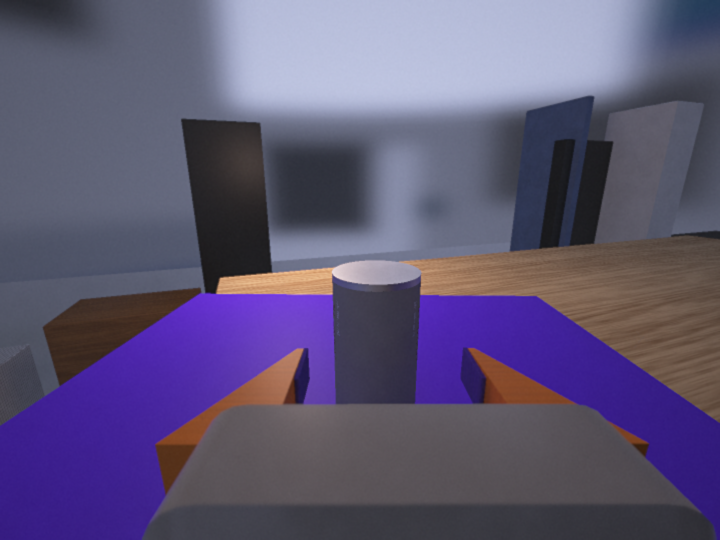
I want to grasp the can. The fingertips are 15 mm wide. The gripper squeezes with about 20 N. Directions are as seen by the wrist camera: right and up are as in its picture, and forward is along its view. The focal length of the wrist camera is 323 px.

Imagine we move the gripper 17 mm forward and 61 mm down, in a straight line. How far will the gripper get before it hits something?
All the way

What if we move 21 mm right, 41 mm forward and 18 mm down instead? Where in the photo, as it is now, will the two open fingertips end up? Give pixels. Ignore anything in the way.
(358, 375) and (475, 374)

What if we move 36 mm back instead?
(291, 397) and (499, 397)
